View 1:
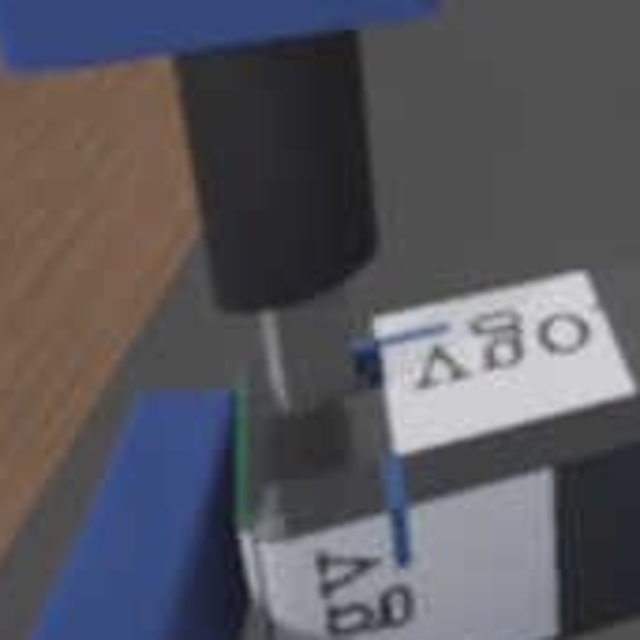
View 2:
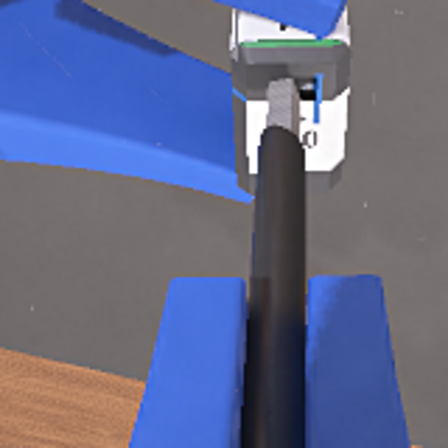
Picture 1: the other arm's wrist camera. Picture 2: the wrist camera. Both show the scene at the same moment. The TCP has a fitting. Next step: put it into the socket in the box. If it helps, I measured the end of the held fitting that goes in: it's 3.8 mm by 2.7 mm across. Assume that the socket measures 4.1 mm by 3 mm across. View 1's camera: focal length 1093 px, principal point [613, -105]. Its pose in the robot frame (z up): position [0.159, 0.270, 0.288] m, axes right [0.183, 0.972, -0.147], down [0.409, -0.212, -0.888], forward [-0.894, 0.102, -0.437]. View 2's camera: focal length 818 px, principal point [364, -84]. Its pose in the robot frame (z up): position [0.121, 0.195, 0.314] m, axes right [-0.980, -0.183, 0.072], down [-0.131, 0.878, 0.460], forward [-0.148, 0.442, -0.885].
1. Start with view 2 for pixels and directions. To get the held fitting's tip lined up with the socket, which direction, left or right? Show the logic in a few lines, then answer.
Leading end at [285, 90], socket at [304, 89]
Gap along the axis ≈ 1.6 mm
Pushed straight in, it lands at [284, 79]
Its miss has a component of 18.7 px left
Scale that way ≈ 8.77 px/mm
Offset = 18.7 / 8.77 = 2.1 mm
Answer: right

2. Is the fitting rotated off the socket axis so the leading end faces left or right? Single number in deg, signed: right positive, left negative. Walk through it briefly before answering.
Leading end at [285, 90]
30 mm back along its center line: [275, 369]
If it were straight, that would be at [290, 367]
The difference has a component of 15.3 px left
At about 12.16 px/mm, that's 15.3 / 12.16 = 1.3 mm
Its rear end leans asin(1.3 / 30) = 2° that way, so its leading end points right
Answer: +2

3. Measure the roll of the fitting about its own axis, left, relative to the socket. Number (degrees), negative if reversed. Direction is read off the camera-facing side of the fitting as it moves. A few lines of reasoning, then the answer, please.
Across its leading end, its midline runs from [273, 92] to [297, 88]
Matched to the socket, that would run from [272, 90] to [297, 90]
So it's rolled about 17° left
Answer: +17

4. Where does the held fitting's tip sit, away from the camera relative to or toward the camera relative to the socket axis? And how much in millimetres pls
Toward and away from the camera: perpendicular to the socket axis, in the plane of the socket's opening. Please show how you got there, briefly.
View 2: leading end at [285, 90], socket at [304, 89]
View 1: leading end at [314, 386], socket at [347, 371]
Let g be the gap along the axis, d the offset away from view 2's camera, and s the offset to the right in view 2
s ≈ -2.1 mm
In view 2 it looks 0.0 mm out along the axis: 0.75 g + 0.66 d + 0.01 s = 0.0
In view 1 it looks -1.8 mm across the axis (right is positive): 1.0 d - 0.04 s = -1.8
Solving: g = 1.7 mm, d = -1.9 mm
Answer: toward, 1.9 mm

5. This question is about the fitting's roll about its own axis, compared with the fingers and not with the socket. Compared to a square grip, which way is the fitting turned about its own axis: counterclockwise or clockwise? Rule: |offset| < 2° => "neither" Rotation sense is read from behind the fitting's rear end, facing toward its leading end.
counterclockwise

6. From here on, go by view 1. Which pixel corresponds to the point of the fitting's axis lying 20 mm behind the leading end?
[273, 75]

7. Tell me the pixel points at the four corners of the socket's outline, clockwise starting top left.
[309, 360], [380, 343], [386, 382], [312, 400]

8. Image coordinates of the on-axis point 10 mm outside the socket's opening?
[329, 229]

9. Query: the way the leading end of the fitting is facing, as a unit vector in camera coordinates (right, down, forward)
[-0.01, 0.91, 0.41]

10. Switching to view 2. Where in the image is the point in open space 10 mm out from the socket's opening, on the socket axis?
[307, 162]

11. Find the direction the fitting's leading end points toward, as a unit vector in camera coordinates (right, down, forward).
[-0.05, -0.60, 0.80]

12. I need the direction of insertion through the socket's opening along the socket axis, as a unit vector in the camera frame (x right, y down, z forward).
[-0.09, -0.60, 0.80]

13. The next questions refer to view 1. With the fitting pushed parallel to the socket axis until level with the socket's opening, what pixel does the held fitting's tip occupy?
[317, 408]

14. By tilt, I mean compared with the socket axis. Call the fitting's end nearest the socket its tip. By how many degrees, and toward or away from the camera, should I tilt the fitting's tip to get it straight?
2 degrees, toward the camera.

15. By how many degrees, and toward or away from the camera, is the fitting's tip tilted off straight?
2 degrees, away from the camera.
